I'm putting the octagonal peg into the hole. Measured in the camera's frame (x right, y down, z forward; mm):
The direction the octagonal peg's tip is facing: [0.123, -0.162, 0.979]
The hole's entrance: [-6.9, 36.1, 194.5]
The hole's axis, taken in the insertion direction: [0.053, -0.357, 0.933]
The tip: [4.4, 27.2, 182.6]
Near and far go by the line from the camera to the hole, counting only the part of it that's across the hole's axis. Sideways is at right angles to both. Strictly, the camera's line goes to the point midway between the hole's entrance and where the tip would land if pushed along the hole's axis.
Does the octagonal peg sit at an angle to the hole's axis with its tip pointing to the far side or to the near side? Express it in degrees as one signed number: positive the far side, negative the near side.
11.0
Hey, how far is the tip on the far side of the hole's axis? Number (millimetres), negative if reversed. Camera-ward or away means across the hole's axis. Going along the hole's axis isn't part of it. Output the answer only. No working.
-13.7
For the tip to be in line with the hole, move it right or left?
Left
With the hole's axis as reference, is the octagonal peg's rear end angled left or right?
Left
